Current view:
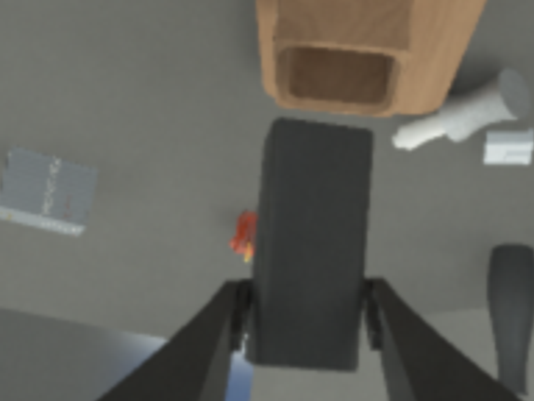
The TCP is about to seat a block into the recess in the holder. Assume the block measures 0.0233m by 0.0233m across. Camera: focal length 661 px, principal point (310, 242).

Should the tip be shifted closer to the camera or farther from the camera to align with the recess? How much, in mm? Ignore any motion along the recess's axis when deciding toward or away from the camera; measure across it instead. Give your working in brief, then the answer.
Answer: Tip at (316, 136), recess at (337, 82)
Gap along the axis ≈ 15.6 mm
Pushed straight in, it lands at (322, 79)
Its miss has a component of 2.0 px closer to the camera
Scale that way ≈ 2.15 px/mm
Offset = 2.0 / 2.15 = 0.9 mm
Final answer: Farther, 0.9 mm
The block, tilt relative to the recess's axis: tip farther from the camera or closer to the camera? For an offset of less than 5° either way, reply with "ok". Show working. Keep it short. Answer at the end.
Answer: If it were straight, the block would be seen about 64° from end-on
It's seen about 73° from end-on
Its back end leans 73 - 64 = 9° farther from the camera, so its tip points closer to the camera
Final answer: Closer
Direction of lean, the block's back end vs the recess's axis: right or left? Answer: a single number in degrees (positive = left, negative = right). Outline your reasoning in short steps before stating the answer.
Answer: Tip at (316, 136)
50 mm back along its center line: (299, 349)
If it were straight, that would be at (295, 347)
The difference has a component of 3.7 px right
At about 4.51 px/mm, that's 3.7 / 4.51 = 0.8 mm
Its back end leans asin(0.8 / 50) = 1° that way, so its tip points left
Final answer: -1
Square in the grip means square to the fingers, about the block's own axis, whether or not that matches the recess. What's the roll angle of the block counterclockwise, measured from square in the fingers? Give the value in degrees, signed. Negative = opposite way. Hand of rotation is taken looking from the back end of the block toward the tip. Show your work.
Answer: Across its tip, its midline runs from (270, 130) to (362, 143)
Square in the fingers, that would run from (269, 133) to (363, 140)
So it's rolled about 10° clockwise
Final answer: -10
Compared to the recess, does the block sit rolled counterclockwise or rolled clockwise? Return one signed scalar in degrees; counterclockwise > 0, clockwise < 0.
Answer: -10
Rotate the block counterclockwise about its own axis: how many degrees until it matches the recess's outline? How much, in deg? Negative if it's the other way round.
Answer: 10
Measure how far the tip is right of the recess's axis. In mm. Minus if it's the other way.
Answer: -3.7
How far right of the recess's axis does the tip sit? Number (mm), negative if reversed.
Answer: -3.7
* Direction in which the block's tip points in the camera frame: [0.08, -0.99, 0.13]
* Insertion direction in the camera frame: [0.10, -0.95, 0.29]
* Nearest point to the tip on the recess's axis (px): (332, 140)
